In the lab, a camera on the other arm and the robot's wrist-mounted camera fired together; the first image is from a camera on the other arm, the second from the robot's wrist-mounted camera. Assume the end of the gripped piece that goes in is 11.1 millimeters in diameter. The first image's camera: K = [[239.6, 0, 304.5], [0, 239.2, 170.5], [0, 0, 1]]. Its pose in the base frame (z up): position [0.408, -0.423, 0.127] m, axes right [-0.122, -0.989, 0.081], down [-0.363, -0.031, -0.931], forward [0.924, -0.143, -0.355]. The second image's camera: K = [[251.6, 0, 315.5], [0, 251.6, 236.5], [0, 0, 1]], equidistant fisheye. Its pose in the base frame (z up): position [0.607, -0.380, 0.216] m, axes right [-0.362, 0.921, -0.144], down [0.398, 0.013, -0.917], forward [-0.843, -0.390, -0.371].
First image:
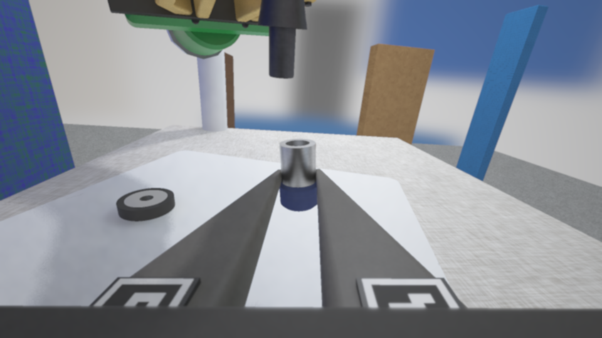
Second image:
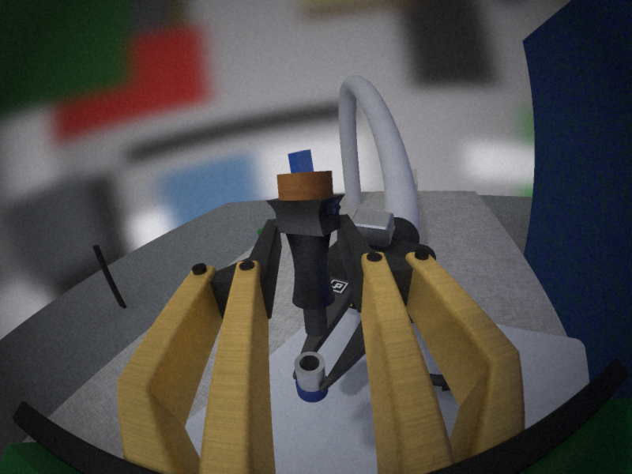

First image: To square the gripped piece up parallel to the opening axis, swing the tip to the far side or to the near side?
Near side

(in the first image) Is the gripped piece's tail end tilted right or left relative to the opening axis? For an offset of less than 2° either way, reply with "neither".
Right

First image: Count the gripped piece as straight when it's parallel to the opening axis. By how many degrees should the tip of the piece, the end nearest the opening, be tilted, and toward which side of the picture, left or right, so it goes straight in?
5° to the right
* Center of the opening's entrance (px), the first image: (297, 143)
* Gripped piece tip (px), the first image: (281, 76)
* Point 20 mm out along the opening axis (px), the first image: (296, 101)
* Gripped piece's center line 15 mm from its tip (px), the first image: (282, 38)
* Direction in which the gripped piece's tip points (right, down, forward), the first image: [-0.07, 0.87, 0.49]
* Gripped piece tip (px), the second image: (316, 330)
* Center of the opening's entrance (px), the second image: (309, 362)
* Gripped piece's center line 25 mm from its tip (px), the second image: (312, 287)
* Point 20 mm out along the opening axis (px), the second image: (307, 341)
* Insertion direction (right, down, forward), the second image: [0.05, 0.91, 0.41]
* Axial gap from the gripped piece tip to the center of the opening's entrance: 0.0308 m
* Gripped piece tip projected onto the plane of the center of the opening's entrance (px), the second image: (318, 366)
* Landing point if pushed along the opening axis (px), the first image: (285, 143)
